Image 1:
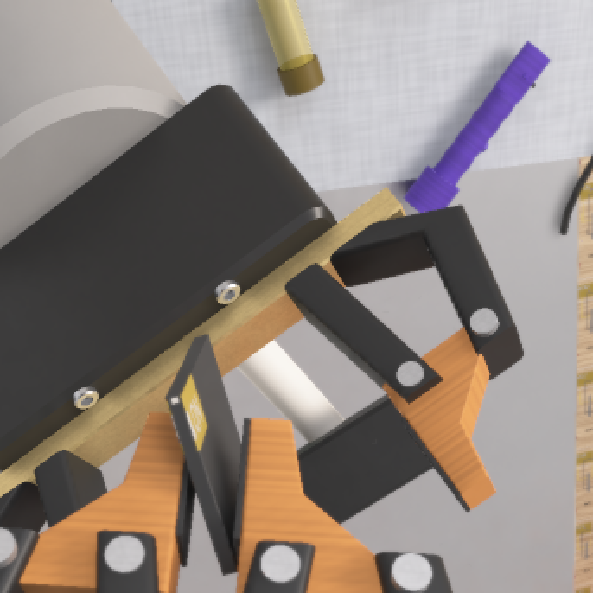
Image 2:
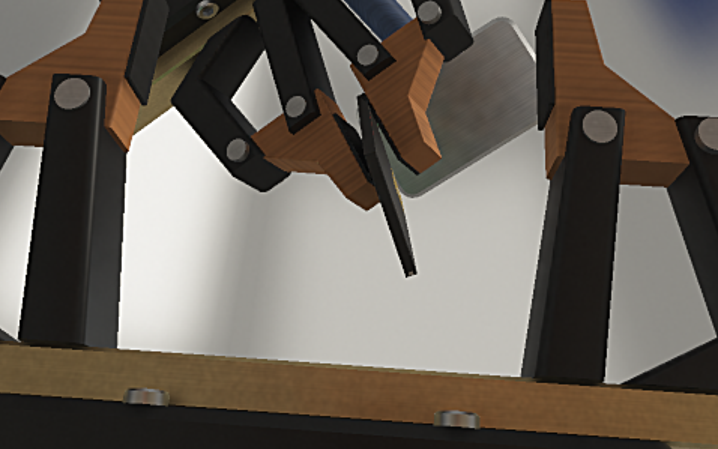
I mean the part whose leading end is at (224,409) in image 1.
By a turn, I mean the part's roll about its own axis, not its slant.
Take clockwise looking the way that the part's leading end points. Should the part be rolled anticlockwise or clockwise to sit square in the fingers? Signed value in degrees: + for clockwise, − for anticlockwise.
18.3
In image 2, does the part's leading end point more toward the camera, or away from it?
toward
